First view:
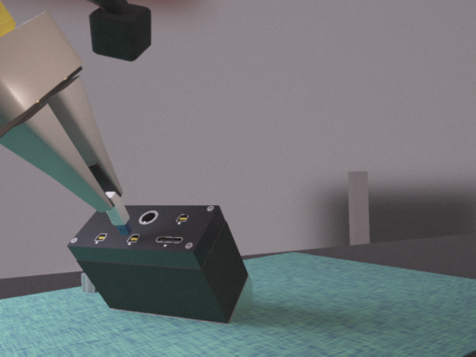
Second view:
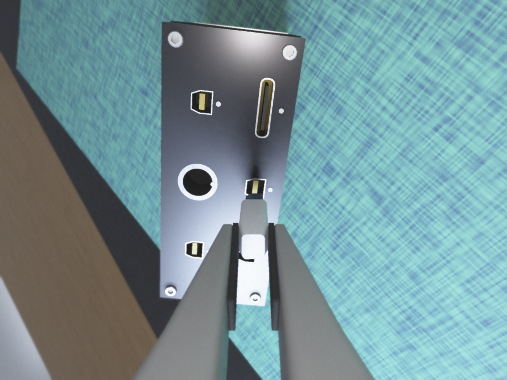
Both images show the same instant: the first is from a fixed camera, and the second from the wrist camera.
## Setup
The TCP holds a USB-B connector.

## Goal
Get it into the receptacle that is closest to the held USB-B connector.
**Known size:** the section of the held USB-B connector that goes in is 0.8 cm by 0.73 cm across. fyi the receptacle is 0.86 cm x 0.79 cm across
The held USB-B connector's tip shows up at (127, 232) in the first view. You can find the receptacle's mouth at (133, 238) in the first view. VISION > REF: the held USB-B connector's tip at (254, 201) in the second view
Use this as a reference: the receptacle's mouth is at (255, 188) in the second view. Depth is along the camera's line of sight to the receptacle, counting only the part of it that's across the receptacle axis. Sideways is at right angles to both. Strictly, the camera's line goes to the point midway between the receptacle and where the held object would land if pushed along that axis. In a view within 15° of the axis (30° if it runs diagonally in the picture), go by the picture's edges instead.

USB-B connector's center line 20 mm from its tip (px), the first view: (117, 213)

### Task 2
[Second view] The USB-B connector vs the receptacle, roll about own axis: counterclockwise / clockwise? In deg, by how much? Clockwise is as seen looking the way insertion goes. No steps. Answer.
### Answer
6 deg counterclockwise

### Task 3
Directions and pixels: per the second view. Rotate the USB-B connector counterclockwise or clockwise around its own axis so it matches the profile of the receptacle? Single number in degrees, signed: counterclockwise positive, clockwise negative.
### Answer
-6

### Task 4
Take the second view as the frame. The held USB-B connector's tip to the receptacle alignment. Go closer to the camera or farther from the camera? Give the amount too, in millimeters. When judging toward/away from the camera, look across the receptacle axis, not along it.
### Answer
3 mm closer

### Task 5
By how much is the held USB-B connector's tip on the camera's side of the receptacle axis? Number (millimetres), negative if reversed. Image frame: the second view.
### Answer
-3
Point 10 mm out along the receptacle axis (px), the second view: (255, 197)
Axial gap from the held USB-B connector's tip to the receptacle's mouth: 7 mm
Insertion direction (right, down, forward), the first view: [0.29, 0.79, 0.54]
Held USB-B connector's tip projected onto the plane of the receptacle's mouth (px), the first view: (130, 238)
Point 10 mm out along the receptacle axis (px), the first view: (128, 229)
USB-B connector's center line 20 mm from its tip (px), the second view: (253, 221)

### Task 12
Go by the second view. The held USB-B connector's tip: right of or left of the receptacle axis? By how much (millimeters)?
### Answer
0 mm

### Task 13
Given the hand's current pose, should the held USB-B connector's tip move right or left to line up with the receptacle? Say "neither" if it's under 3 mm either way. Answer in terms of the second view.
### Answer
neither

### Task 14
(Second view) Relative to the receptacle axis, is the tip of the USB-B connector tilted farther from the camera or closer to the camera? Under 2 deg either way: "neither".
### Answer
Farther

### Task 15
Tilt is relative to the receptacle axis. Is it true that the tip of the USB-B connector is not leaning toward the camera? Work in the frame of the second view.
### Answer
Yes
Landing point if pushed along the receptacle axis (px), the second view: (254, 194)
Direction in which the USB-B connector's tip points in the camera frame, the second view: [0.01, -0.35, 0.94]
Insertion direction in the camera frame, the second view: [0.00, -0.41, 0.91]

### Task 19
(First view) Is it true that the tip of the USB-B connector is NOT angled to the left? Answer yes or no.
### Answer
no
